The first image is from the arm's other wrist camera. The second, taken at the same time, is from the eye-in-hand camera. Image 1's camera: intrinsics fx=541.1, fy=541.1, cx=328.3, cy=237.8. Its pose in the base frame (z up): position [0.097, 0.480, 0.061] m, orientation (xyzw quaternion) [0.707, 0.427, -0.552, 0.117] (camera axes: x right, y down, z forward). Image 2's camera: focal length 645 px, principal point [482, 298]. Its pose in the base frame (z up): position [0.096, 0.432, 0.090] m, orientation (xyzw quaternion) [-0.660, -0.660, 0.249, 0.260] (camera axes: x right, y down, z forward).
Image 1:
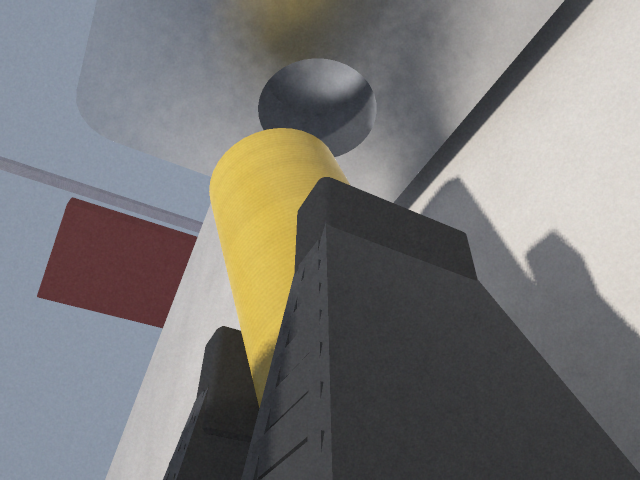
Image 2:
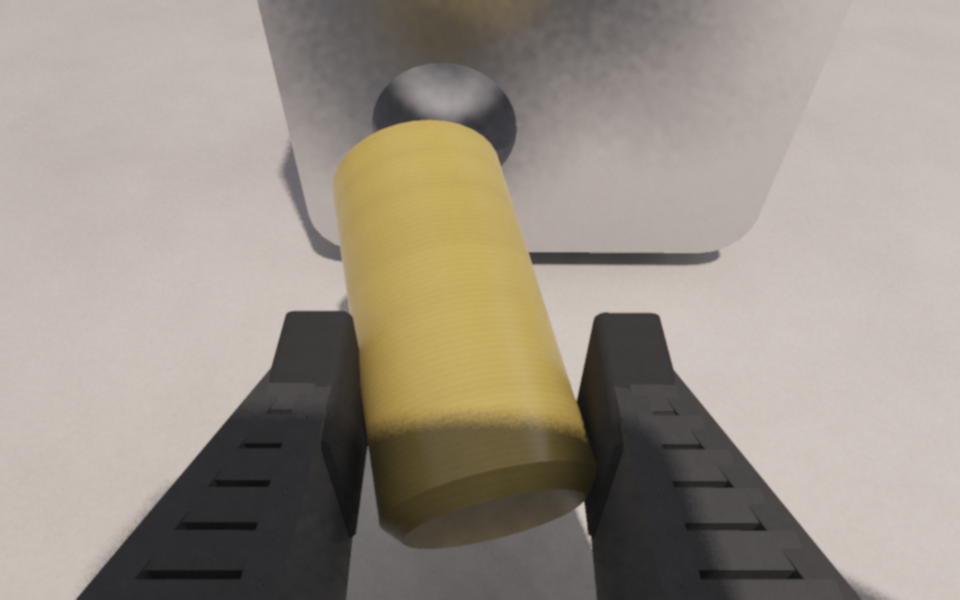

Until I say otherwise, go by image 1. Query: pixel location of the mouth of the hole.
[317, 113]
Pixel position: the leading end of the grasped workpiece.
[273, 180]
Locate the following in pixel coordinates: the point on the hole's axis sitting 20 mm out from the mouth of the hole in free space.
[318, 181]
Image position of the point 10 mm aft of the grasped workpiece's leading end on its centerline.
[287, 216]
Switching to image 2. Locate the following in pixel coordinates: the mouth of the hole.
[444, 130]
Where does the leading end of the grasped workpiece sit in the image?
[415, 173]
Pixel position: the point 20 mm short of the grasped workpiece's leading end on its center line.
[445, 304]
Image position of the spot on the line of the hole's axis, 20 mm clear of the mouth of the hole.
[439, 213]
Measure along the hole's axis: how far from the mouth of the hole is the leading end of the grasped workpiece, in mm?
20.6 mm
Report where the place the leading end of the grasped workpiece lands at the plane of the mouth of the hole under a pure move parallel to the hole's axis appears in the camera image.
[424, 89]
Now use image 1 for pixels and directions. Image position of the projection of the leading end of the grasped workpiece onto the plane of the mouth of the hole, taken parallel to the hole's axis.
[277, 109]
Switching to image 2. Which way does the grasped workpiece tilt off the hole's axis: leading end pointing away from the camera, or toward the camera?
toward
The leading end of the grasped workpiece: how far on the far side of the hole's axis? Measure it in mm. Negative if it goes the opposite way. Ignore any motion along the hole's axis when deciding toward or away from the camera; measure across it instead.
-6.7
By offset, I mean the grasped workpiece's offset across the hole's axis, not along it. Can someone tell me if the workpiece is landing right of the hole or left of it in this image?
It's landing left of it.
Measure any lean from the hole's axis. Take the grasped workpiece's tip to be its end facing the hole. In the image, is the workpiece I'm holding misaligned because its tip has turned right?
No
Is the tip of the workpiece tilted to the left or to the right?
The tip is tilted to the left.
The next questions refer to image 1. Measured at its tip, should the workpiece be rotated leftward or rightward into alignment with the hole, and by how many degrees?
Rightward, 15°
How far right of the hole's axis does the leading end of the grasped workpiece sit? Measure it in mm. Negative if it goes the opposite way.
-7.6
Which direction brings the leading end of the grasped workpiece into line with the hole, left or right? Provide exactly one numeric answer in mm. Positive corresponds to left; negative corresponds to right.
-7.6
